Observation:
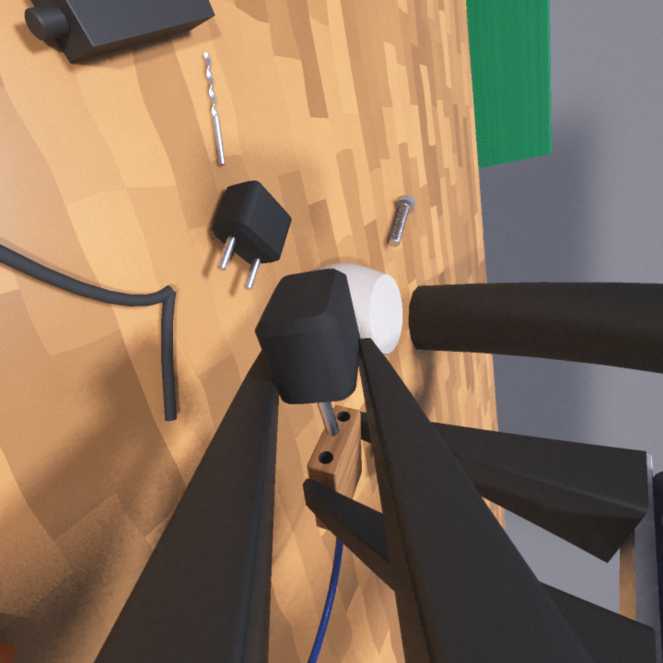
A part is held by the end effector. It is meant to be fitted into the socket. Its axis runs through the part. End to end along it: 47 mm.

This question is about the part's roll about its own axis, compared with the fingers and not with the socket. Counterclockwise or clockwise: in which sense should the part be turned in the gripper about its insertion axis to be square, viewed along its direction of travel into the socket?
Counterclockwise
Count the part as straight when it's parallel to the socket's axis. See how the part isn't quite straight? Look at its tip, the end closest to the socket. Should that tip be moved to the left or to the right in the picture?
Left
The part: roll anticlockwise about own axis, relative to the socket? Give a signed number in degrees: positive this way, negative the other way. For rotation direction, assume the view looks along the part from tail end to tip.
13
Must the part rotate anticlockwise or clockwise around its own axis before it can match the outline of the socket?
clockwise
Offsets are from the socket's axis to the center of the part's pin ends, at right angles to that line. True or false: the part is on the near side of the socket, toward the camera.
False
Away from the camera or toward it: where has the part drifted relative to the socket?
Away from it
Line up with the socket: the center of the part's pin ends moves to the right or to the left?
left
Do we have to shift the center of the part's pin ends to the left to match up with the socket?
yes
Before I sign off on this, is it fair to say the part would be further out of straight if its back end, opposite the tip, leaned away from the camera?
Yes
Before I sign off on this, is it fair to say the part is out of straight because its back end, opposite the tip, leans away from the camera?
Yes
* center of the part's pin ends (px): (336, 411)
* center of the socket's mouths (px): (335, 435)
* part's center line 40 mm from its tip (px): (307, 314)
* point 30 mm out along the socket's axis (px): (329, 372)
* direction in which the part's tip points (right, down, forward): [0.22, 0.82, 0.53]
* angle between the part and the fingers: 94°
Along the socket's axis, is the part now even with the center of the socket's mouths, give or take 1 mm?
no
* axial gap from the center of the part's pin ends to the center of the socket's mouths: 9 mm
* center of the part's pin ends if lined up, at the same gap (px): (333, 418)
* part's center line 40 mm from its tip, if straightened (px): (328, 315)
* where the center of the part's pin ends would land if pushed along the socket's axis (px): (337, 428)
